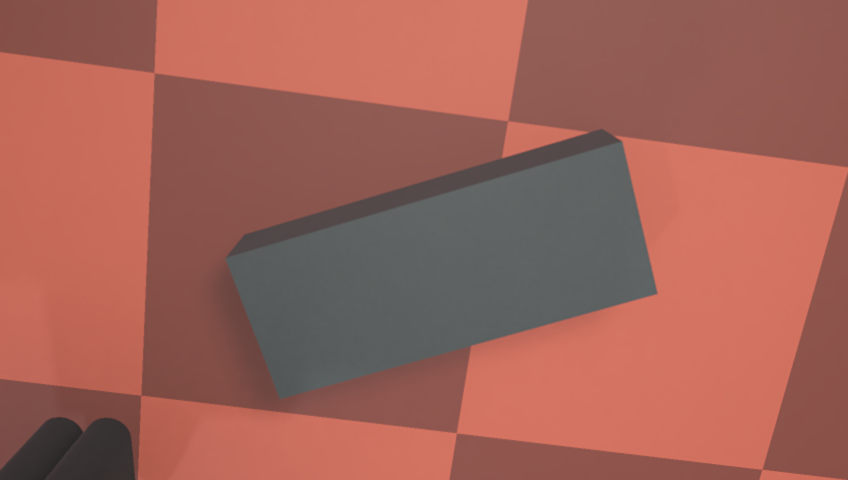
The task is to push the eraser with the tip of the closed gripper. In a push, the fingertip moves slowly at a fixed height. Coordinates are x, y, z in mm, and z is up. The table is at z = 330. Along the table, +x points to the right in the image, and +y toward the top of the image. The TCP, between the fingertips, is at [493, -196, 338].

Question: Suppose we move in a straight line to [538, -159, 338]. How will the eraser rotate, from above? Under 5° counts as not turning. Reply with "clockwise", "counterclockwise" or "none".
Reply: clockwise

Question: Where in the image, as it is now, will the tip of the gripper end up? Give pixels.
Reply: [368, 258]

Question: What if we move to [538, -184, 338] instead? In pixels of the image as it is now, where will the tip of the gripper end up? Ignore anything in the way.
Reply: [373, 407]
